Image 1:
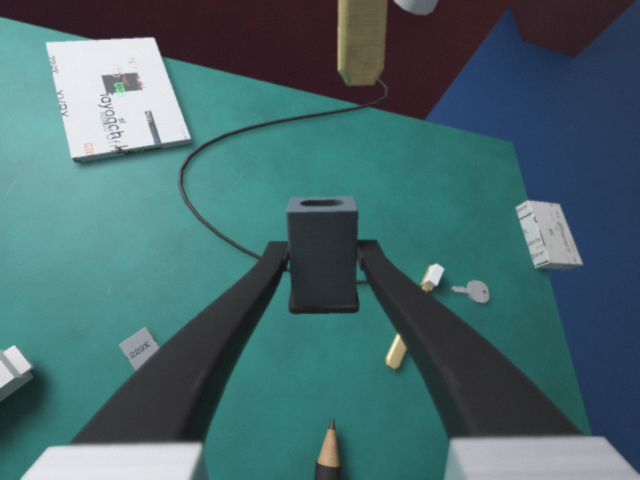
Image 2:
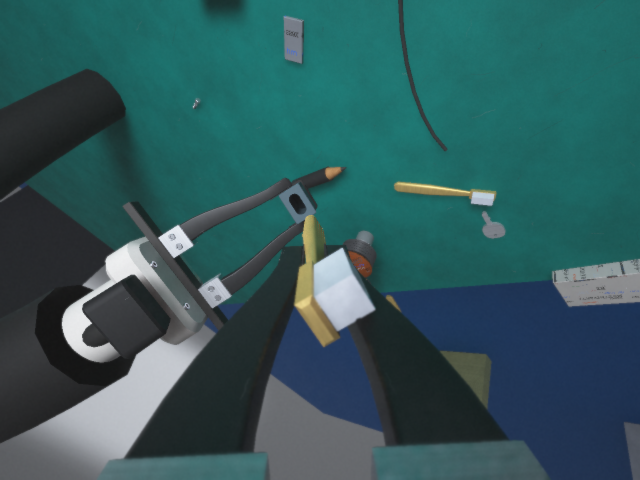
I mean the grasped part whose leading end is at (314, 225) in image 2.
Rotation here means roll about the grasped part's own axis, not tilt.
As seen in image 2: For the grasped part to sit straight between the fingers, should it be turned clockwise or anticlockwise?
clockwise

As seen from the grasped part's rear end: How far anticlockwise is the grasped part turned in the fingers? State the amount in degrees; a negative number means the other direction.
+31

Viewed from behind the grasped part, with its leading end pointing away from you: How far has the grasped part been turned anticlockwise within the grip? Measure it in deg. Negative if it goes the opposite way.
+31
